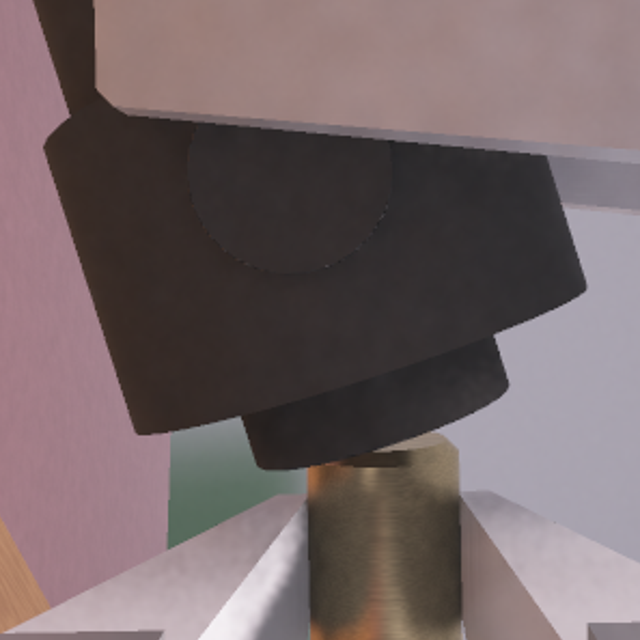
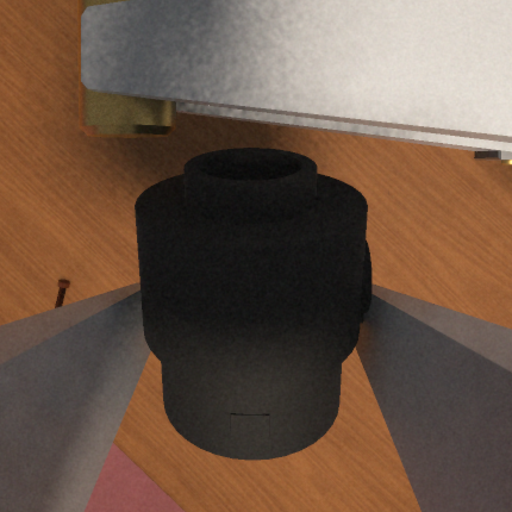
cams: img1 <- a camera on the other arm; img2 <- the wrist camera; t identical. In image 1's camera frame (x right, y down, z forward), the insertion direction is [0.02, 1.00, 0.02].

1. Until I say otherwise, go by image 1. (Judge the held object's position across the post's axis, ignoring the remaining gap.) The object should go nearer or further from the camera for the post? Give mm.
Further, 30.5 mm.

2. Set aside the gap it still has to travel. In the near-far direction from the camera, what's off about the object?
It's too near the camera.

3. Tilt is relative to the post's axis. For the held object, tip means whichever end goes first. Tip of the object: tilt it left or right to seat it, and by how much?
Left by 16°

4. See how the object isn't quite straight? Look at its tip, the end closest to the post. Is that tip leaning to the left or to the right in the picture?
Right
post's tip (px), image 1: [382, 439]
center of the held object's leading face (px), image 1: [383, 424]
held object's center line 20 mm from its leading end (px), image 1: [335, 272]
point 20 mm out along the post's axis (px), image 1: [379, 310]
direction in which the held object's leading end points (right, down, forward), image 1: [0.30, 0.95, 0.02]
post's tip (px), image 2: [128, 135]
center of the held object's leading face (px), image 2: [250, 164]
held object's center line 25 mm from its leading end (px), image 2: [250, 255]
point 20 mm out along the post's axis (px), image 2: [129, 215]
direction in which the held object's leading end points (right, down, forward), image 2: [-0.01, -0.95, -0.31]
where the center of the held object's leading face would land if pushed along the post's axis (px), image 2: [250, 134]
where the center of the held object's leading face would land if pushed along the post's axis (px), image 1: [384, 482]
